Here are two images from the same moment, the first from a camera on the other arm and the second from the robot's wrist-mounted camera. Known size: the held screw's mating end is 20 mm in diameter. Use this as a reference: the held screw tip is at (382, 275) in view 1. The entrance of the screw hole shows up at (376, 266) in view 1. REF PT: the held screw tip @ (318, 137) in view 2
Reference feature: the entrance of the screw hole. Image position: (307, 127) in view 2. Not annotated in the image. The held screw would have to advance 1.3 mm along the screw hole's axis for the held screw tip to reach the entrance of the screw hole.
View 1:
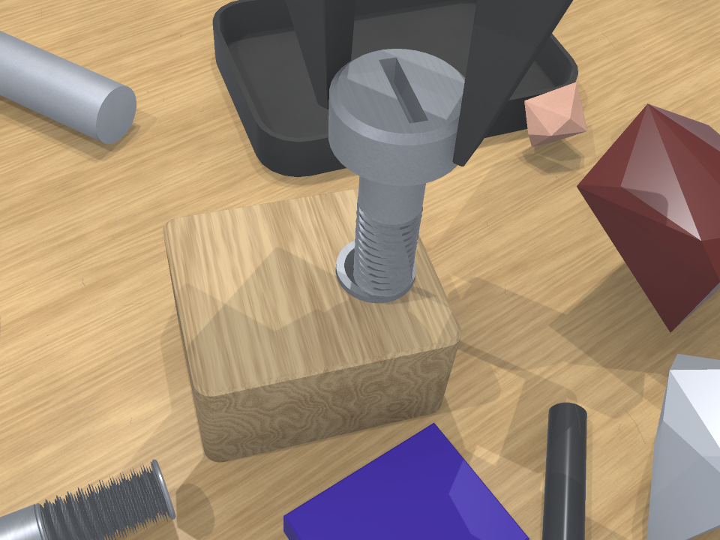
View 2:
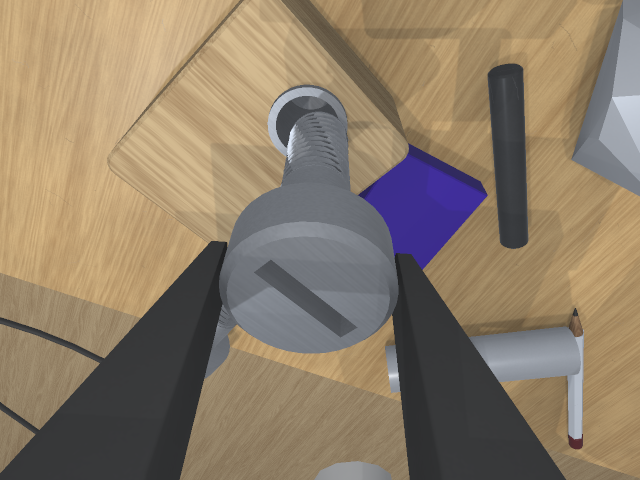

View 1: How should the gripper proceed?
Shift the held screw 2 mm left and 4 mm away from the camera. Then push it straight in.
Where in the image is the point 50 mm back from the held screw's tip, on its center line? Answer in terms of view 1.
(394, 166)
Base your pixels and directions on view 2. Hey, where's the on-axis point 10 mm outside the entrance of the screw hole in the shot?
(306, 139)
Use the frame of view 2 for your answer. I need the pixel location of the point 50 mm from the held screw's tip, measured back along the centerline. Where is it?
(313, 224)
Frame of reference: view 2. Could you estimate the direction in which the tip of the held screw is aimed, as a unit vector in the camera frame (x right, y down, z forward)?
[0.03, -0.61, 0.79]
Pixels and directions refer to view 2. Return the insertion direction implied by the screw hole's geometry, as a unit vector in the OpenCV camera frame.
[0.01, -0.60, 0.80]
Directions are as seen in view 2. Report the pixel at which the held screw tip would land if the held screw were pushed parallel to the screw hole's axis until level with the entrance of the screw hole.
(318, 136)
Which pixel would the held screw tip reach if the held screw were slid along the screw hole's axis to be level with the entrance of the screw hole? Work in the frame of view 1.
(382, 277)
